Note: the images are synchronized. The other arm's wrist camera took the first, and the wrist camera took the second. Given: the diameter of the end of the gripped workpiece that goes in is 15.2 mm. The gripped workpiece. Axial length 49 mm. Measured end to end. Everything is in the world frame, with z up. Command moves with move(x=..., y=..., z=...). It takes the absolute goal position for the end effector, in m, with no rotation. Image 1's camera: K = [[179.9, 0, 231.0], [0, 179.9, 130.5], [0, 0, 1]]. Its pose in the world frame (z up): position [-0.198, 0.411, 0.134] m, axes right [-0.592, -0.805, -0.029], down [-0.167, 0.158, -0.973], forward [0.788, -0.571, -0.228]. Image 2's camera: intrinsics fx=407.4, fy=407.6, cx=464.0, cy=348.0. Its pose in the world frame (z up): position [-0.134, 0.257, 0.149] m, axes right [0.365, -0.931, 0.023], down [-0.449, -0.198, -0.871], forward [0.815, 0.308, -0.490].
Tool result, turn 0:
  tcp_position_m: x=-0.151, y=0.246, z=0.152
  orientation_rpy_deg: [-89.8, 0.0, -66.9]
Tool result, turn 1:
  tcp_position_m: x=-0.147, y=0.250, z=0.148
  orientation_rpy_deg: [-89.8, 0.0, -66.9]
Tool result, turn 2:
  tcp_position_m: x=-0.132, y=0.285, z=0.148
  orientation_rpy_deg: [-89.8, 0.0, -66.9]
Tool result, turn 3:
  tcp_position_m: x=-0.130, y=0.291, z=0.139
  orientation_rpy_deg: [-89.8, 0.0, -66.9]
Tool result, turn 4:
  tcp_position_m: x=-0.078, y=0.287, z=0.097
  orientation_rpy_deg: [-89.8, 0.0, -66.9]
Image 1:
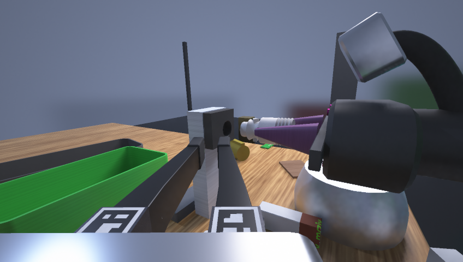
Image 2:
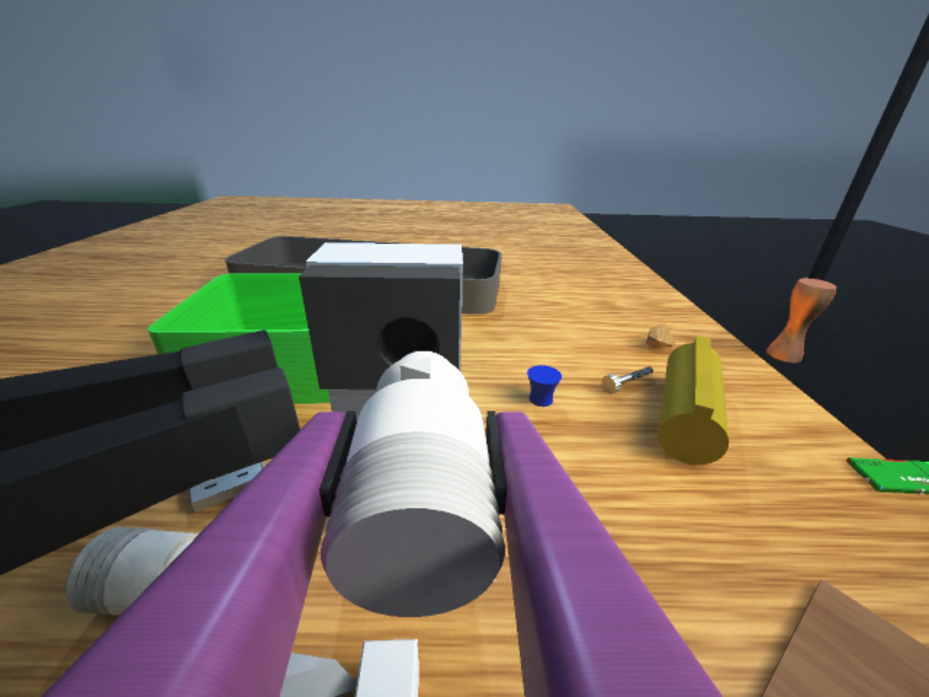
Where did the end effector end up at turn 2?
x=-0.132, y=0.285, z=0.148

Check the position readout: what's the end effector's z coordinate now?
0.097

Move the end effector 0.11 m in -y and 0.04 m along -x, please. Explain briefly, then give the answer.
Now at x=-0.078, y=0.287, z=0.097
Move by x=-0.040, y=-0.110, z=0.000
x: -0.078 - 0.040 = -0.118
y: 0.287 - 0.110 = 0.177
z: 0.097 + 0.000 = 0.097
=> move(x=-0.118, y=0.177, z=0.097)

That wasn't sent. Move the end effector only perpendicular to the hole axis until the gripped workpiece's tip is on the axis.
move(x=-0.080, y=0.292, z=0.097)
